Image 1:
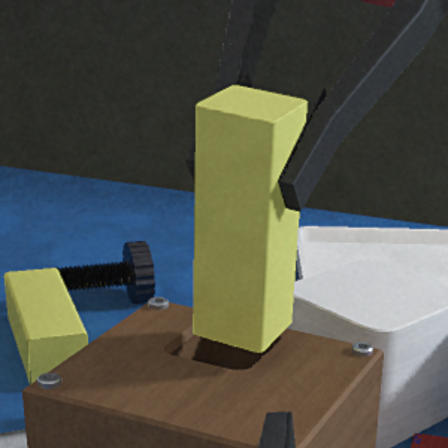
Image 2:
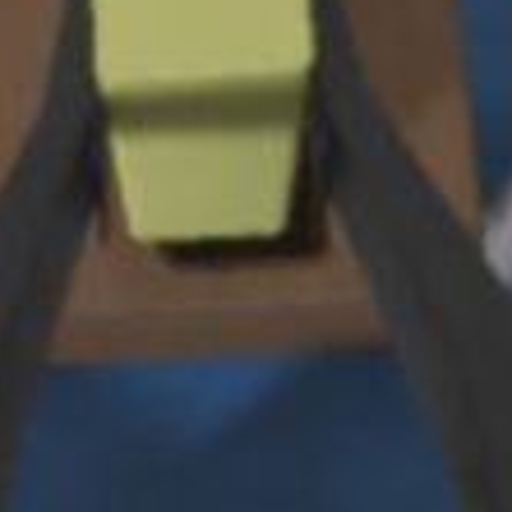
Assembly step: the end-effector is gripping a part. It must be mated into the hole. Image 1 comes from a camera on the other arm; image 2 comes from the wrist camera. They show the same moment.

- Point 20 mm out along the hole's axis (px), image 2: (258, 144)
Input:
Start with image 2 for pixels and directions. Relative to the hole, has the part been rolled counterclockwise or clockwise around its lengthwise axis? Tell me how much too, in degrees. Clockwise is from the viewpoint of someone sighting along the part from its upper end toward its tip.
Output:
0°
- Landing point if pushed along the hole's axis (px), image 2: (203, 173)
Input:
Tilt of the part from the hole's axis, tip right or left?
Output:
Right
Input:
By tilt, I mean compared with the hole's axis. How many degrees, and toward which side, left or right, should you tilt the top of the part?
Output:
3 degrees, right
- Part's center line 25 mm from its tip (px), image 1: (246, 253)
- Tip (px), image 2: (205, 162)
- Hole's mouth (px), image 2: (248, 177)
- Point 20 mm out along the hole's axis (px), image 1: (224, 283)
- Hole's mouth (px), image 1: (223, 343)
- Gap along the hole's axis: 7 mm
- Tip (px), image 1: (243, 327)
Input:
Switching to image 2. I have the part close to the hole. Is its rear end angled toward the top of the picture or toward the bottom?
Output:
Top
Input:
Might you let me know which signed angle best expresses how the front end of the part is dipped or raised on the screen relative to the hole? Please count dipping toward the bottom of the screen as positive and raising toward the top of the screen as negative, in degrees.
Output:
+3°
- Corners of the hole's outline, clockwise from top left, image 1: (166, 350), (205, 319), (277, 335), (242, 368)
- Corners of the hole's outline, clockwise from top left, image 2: (163, 103), (323, 96), (335, 253), (171, 261)
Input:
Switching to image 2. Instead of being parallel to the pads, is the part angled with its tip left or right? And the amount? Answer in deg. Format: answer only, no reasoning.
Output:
0°
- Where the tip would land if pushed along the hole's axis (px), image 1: (242, 349)
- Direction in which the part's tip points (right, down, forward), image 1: [-0.09, 0.84, 0.54]
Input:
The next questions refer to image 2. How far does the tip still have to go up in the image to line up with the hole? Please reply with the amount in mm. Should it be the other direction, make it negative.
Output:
-1
